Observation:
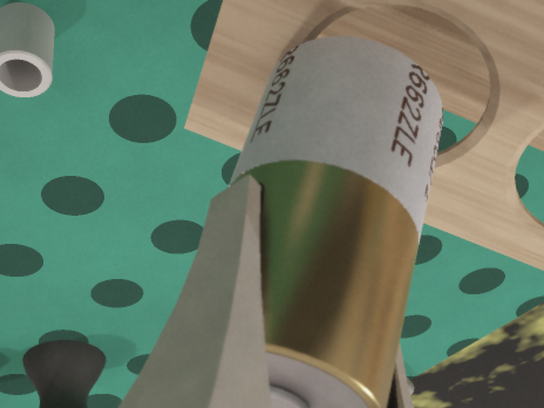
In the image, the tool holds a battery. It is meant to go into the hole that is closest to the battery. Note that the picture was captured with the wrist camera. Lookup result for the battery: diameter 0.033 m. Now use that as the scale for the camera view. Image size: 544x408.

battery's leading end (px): (354, 107)
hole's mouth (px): (393, 93)
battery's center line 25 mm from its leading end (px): (324, 211)
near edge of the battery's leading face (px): (367, 37)
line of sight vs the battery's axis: 45.1 deg
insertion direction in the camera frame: [0.18, -0.75, 0.64]
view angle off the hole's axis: 36.6 deg
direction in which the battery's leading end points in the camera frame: [0.23, -0.81, 0.54]
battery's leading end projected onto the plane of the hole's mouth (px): (355, 100)
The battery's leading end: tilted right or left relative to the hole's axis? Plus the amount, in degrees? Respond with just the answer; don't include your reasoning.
right, 1.9 deg
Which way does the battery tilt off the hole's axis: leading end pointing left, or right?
right
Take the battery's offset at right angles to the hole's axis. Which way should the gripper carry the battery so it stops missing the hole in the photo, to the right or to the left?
It should carry it to the right.
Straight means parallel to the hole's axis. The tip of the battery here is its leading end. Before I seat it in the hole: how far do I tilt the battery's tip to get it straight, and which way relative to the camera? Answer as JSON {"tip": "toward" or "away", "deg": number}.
{"tip": "away", "deg": 7.0}
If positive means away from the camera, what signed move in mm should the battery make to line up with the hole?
-3 mm
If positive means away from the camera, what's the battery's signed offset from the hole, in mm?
+3 mm
